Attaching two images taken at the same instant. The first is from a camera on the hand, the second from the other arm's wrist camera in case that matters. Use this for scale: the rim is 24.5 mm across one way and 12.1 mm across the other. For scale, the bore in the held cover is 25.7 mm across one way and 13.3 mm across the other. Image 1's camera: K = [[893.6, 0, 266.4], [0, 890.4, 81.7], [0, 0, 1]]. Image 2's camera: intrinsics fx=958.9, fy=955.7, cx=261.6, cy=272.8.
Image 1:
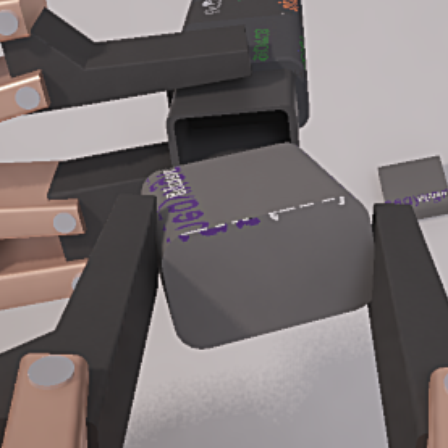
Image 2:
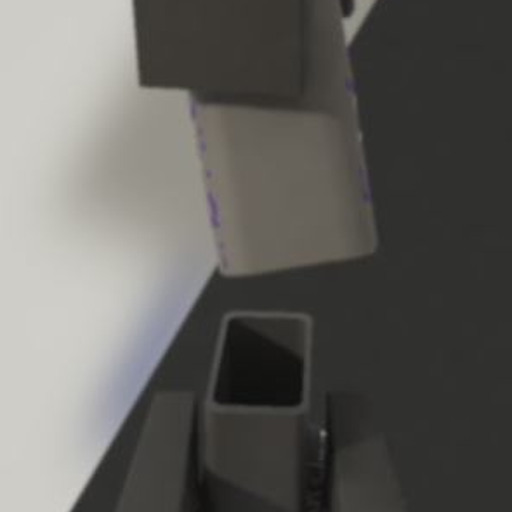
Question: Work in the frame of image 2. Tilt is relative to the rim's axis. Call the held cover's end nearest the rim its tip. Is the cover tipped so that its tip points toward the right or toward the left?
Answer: Its tip points toward the right.

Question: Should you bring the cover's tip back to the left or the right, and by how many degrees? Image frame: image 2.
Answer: The left, 10°

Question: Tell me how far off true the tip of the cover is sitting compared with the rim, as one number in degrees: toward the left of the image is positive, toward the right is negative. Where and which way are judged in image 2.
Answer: -10°

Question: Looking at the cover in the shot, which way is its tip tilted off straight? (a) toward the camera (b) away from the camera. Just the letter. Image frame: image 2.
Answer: a

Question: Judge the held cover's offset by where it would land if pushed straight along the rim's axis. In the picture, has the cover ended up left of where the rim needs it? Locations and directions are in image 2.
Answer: No
